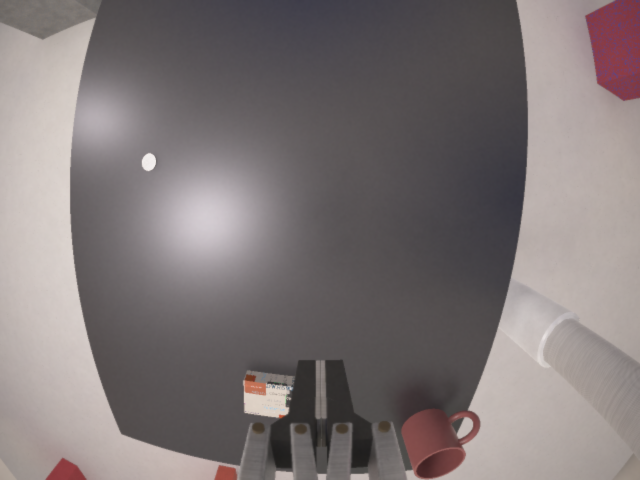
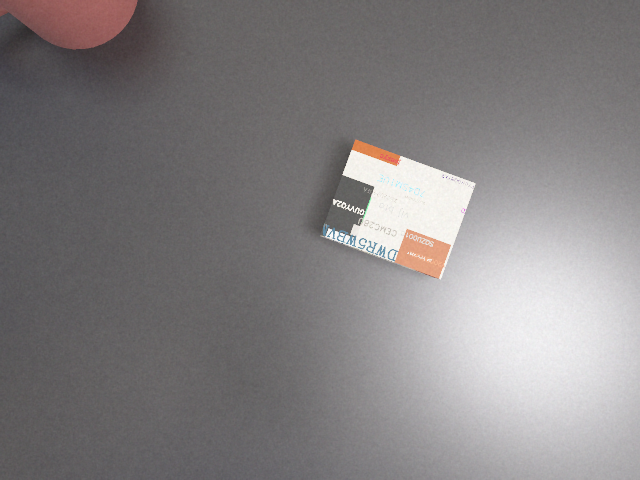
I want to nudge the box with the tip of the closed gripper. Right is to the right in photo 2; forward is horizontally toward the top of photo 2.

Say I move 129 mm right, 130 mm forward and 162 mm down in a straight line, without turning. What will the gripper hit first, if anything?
The box
